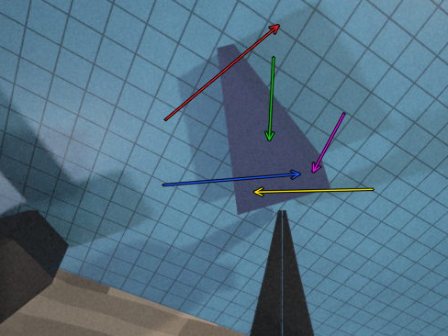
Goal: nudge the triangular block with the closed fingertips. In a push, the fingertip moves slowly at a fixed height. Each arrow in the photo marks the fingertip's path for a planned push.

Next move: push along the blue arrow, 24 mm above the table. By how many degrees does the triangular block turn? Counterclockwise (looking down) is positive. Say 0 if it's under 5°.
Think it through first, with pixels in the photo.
The push goes from (163, 185) to (299, 174).
In the photo, it goes mostly right.
The center of mass is at (266, 143). Projected to the push's height, it's at (266, 149).
The push's line passes below the center of mass.
Pushing right, below the center of mass, turns it counterclockwise.
Answer: 49
